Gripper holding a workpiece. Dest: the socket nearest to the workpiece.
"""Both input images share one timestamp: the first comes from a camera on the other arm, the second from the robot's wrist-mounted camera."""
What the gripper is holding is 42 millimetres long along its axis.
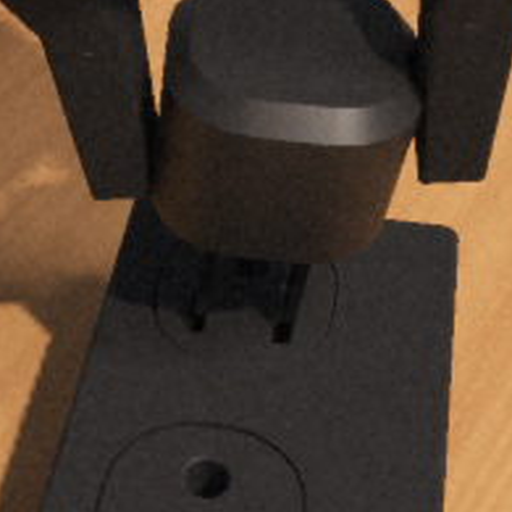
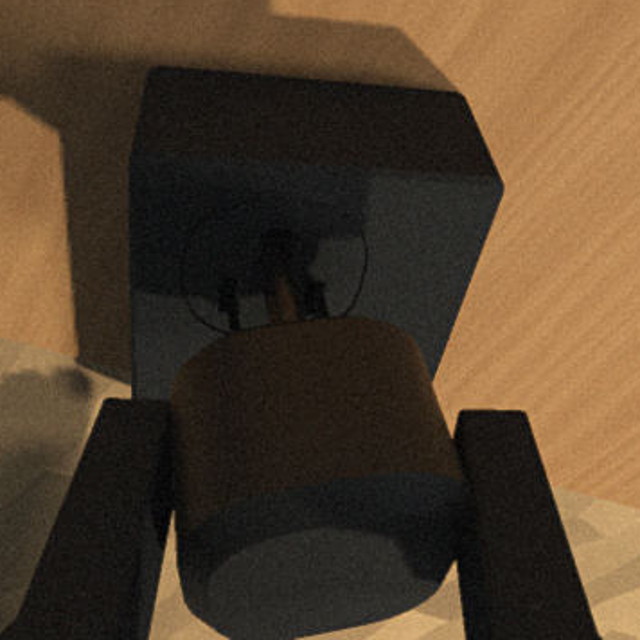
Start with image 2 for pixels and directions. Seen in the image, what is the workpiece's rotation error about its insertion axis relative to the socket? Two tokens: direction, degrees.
anticlockwise 7

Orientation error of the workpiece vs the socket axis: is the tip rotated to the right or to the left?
left

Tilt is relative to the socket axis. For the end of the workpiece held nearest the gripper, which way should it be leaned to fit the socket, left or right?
left

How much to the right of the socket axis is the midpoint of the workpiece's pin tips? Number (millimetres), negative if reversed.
0

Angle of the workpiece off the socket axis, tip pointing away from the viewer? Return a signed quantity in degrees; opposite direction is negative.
-1
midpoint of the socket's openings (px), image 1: (245, 291)
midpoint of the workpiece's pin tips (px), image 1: (246, 277)
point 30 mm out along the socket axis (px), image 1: (253, 131)
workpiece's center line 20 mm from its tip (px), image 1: (267, 176)
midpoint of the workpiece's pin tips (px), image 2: (275, 287)
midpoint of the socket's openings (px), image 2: (274, 274)
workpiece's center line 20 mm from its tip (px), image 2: (298, 403)
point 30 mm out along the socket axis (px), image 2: (282, 456)
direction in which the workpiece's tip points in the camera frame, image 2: [-0.19, -0.63, 0.75]
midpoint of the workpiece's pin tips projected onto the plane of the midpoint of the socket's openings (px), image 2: (274, 274)
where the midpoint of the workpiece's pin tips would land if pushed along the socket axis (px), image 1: (245, 290)
